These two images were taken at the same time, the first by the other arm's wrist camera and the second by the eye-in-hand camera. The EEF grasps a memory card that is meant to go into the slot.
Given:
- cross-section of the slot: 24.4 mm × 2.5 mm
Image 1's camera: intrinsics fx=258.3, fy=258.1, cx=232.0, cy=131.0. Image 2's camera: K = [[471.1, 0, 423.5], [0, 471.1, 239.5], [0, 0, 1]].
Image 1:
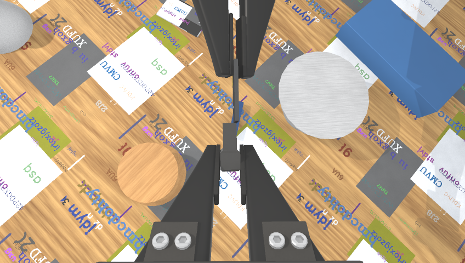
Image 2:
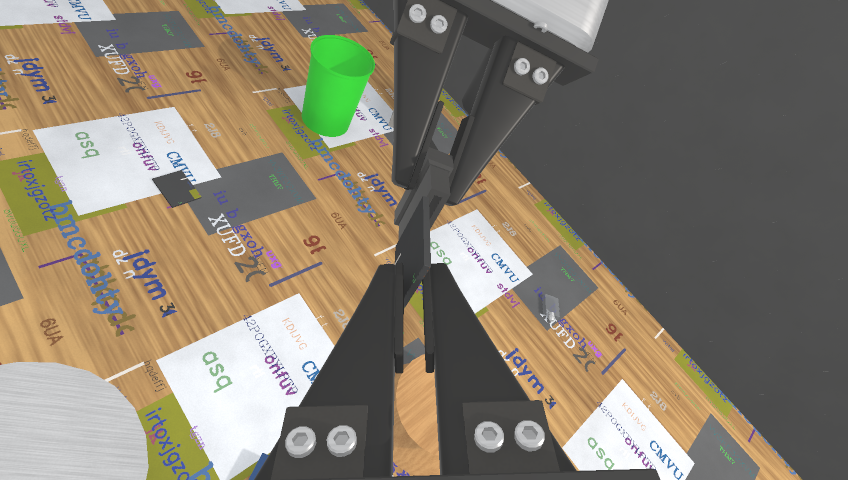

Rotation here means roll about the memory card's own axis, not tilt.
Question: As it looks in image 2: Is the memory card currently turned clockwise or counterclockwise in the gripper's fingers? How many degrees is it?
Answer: 24° clockwise
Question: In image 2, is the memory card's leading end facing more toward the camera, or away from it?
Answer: away
